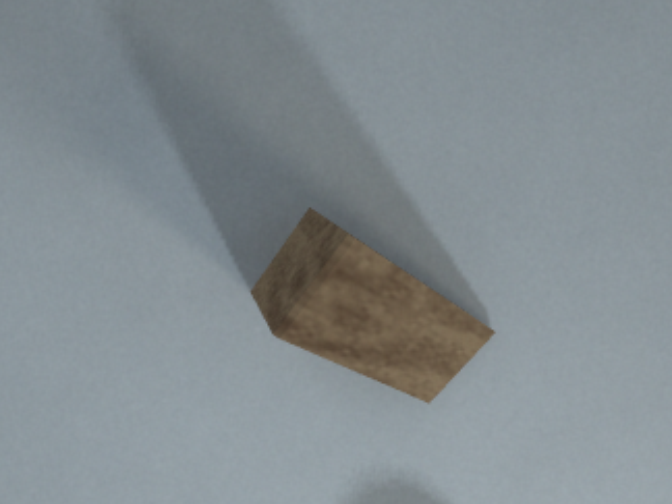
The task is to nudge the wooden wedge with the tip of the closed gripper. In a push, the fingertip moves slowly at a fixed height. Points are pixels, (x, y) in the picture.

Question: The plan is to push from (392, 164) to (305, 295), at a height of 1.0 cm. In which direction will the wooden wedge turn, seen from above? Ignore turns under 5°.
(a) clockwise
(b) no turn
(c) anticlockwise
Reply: c
